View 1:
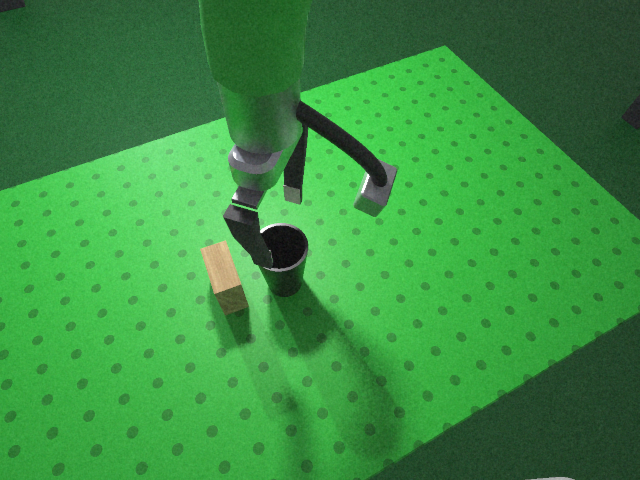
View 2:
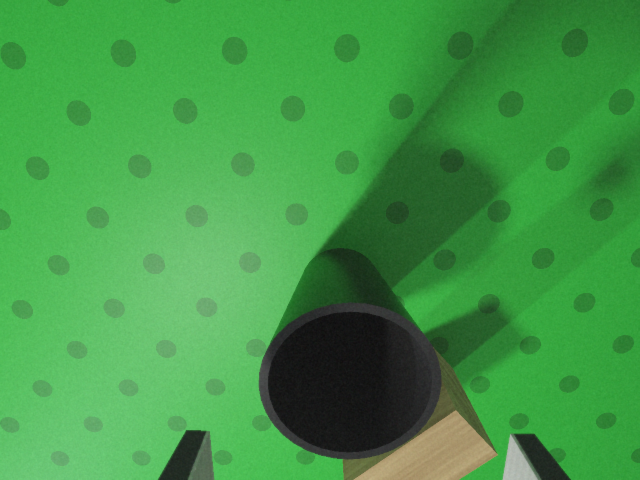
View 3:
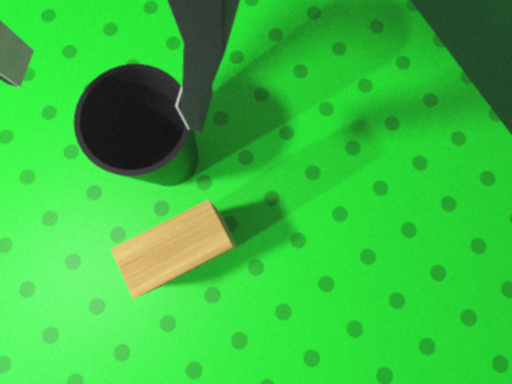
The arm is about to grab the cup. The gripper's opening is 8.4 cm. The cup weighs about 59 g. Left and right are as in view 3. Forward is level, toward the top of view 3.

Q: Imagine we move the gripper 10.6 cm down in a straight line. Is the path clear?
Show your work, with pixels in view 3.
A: Path of the gripper's tip: (110, 89) to (163, 148)
Height above the table: 13.2 cm to 2.6 cm
Nothing is in the way.
Answer: Yes.
